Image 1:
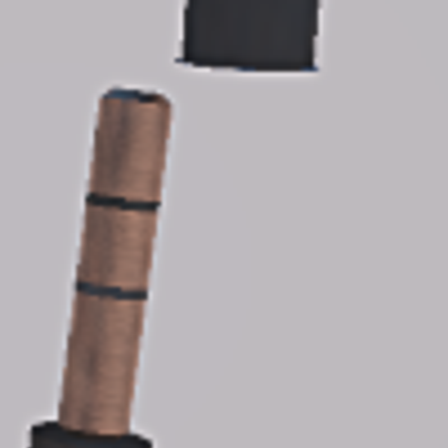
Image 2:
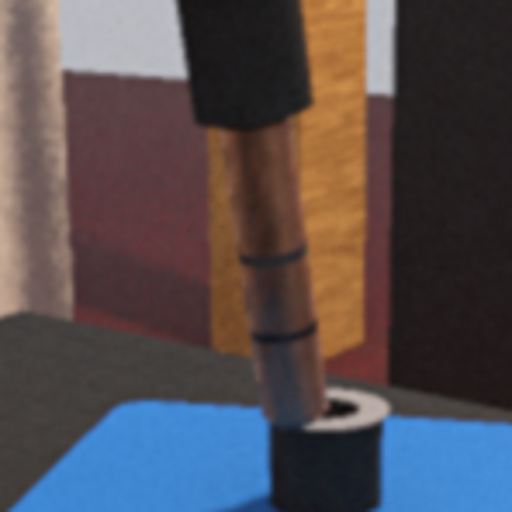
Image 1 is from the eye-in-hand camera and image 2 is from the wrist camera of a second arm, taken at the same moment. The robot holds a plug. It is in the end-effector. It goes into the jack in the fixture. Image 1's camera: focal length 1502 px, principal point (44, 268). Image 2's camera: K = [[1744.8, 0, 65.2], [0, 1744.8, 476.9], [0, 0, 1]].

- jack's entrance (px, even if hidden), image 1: (247, 63)
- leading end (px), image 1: (137, 90)
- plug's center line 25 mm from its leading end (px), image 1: (99, 379)
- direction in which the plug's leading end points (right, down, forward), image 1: [0.13, -0.99, -0.10]
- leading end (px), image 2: (296, 418)
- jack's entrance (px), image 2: (325, 409)
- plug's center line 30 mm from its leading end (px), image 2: (253, 110)
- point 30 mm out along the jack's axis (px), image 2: (327, 108)
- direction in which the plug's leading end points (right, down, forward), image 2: [0.18, 0.89, 0.42]
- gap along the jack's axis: 2.4 mm
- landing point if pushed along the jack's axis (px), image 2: (296, 442)
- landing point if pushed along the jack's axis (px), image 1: (139, 63)
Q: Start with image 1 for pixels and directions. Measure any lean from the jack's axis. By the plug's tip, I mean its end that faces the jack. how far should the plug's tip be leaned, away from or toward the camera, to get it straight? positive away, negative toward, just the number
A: -8.0°
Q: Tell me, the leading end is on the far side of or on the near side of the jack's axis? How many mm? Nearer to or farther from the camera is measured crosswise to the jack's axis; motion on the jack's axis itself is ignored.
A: near side, 4.8 mm
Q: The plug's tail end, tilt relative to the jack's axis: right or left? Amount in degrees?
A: left, 3.9°
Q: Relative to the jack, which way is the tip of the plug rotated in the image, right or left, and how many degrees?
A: Right, 3.9 degrees
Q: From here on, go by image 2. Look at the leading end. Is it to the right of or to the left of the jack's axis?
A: left
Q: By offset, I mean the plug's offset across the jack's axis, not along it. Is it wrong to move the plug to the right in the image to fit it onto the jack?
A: No
